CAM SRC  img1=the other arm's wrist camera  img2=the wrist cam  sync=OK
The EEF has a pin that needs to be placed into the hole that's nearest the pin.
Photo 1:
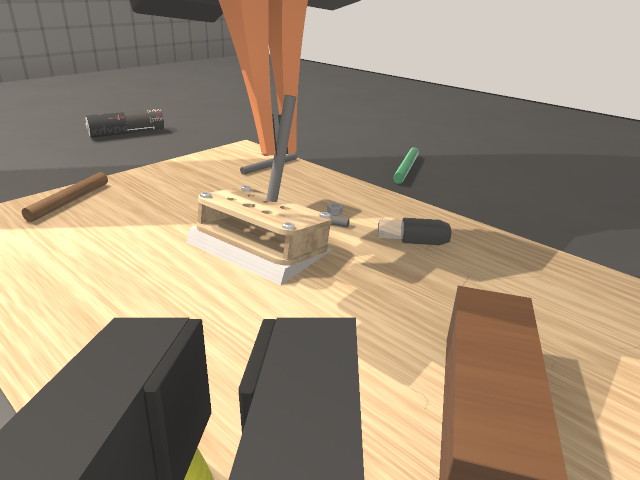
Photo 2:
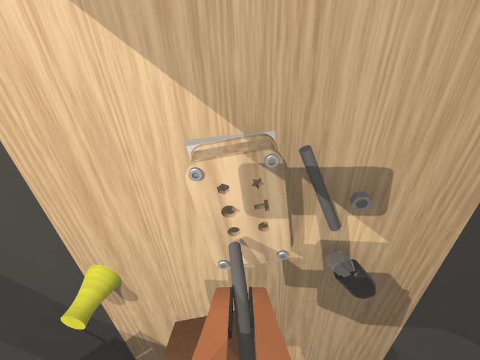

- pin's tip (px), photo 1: [271, 200]
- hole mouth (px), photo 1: [267, 212]
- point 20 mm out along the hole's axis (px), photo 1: [271, 178]
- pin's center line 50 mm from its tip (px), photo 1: [288, 110]
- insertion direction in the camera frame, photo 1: [-0.14, 0.93, 0.34]
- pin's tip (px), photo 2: [234, 245]
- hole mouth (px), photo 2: [234, 231]
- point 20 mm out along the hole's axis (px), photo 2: [235, 261]
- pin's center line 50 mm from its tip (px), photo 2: [247, 354]
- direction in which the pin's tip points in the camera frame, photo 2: [-0.11, -0.54, 0.83]
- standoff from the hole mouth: 0.78 cm
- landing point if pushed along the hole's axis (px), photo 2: [234, 235]
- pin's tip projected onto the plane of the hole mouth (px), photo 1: [270, 213]
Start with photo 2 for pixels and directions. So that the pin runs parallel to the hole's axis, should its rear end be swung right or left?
left
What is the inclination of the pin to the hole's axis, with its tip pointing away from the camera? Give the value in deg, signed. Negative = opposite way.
-1
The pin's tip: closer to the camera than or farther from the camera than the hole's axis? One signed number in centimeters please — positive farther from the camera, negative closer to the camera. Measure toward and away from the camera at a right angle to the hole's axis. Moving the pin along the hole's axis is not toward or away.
0.26
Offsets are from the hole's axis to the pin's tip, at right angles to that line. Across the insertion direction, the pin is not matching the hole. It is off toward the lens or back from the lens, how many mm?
Back from the lens, 2.6 mm.
